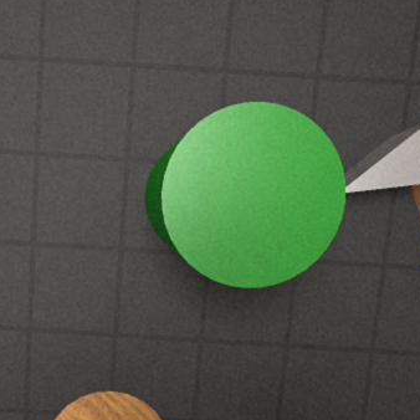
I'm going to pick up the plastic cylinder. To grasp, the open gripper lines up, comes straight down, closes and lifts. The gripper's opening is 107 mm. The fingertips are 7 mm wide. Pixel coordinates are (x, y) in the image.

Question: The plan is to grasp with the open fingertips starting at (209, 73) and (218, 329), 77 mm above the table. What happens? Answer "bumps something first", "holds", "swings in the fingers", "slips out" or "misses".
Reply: holds
